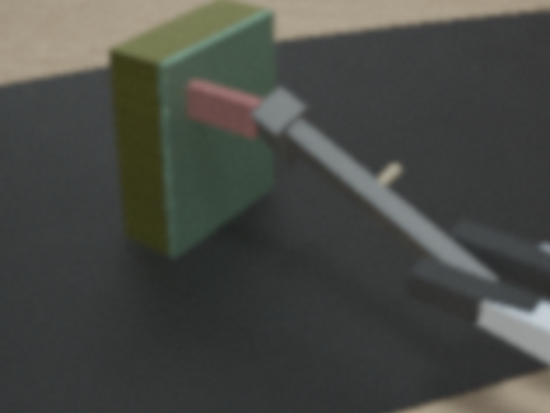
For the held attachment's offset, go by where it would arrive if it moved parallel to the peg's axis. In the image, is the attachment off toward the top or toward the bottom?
Top

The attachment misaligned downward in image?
No

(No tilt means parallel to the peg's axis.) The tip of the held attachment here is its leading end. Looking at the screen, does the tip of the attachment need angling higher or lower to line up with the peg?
Lower

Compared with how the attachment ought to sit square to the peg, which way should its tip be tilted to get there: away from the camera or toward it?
Toward it

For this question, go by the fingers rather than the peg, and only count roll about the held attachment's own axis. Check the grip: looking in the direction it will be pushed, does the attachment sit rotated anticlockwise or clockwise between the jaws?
It sits rotated anticlockwise between the jaws.

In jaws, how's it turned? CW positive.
-33°

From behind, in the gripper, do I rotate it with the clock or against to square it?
with

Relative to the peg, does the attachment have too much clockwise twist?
No.

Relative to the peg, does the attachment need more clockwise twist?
Yes.

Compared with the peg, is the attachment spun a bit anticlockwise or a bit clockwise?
anticlockwise
